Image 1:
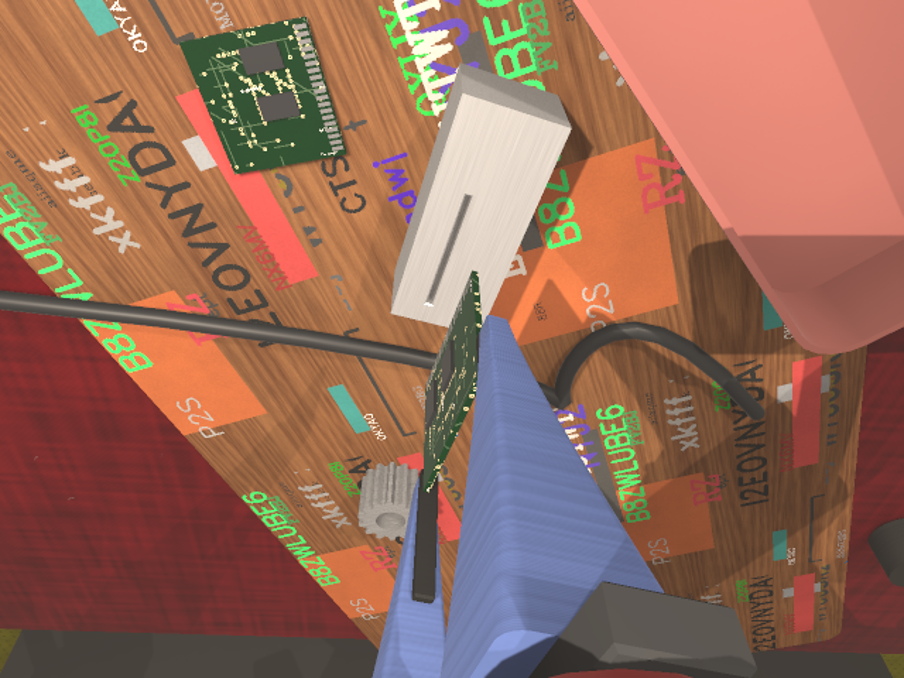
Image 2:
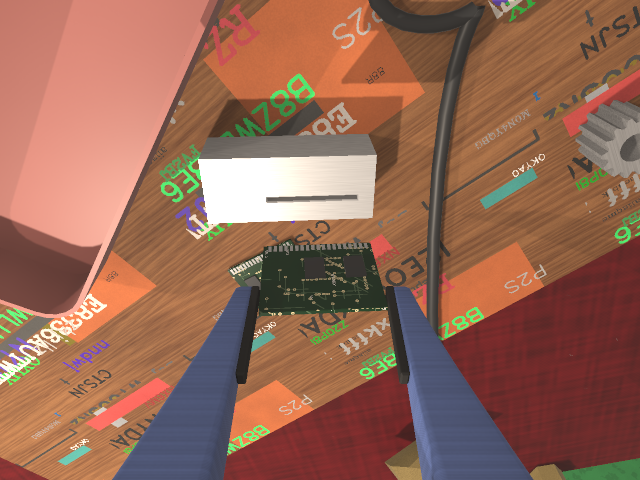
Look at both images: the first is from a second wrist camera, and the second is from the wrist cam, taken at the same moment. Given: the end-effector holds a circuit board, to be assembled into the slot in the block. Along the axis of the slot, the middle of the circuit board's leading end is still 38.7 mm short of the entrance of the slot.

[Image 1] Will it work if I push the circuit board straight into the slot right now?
Yes. It's lined up and straight, so push it straight in.
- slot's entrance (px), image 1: (447, 253)
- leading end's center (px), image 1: (449, 331)
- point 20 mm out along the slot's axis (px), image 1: (448, 290)
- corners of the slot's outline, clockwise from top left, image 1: (465, 195), (472, 197), (432, 305), (426, 303)
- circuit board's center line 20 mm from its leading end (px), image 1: (450, 384)
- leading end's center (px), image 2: (317, 245)
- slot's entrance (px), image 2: (312, 198)
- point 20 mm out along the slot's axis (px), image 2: (314, 221)
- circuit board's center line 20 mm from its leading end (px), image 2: (320, 278)
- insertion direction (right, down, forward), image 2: [-0.06, -0.54, 0.84]
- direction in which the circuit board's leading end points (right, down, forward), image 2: [-0.07, -0.54, 0.84]
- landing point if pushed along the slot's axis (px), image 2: (312, 198)
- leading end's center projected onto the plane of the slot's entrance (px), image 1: (448, 253)
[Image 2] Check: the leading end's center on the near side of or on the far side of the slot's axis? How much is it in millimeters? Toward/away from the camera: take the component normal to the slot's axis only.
0 mm
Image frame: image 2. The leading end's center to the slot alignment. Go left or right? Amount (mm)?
0 mm
